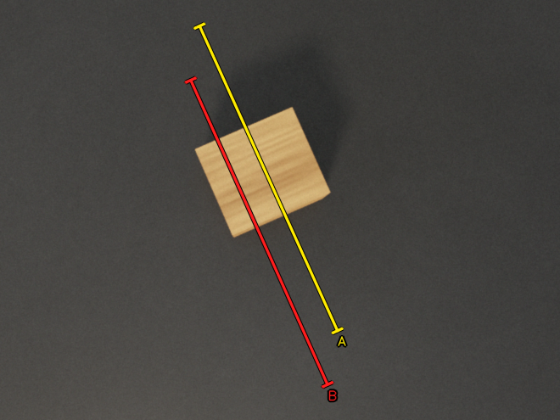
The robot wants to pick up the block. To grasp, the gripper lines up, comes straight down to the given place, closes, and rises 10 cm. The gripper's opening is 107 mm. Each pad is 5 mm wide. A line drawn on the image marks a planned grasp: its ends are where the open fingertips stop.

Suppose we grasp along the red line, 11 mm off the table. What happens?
It's held firmly, and lifts cleanly.
